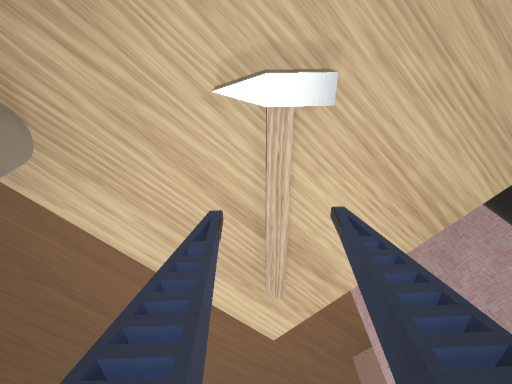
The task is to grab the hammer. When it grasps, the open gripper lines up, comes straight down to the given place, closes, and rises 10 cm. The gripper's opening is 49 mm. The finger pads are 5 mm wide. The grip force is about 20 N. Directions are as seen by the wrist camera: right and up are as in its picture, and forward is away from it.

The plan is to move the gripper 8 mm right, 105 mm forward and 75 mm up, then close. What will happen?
It's held firmly, and lifts cleanly.
